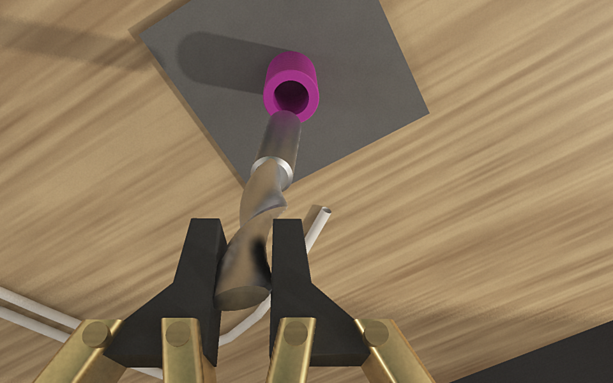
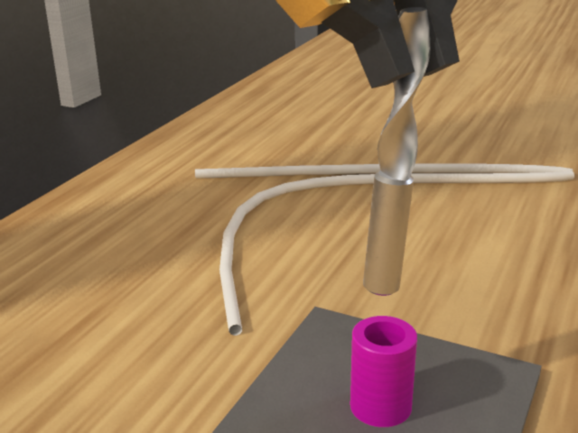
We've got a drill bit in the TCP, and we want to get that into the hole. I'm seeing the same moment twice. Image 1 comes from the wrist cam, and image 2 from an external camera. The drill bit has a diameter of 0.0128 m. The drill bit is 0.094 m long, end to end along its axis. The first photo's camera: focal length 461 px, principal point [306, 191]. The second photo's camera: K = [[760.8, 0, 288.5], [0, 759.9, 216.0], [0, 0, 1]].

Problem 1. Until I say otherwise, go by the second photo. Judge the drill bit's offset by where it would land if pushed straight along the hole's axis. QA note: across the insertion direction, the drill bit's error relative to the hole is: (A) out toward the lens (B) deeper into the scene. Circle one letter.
B
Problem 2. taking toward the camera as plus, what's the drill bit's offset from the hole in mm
-6 mm
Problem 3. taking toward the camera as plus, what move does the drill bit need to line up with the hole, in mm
+6 mm
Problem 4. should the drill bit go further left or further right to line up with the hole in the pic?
further right
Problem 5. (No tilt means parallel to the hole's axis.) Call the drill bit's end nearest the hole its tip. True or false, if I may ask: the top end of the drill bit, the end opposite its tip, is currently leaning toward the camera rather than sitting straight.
False
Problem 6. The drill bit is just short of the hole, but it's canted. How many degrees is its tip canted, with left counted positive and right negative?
+3°
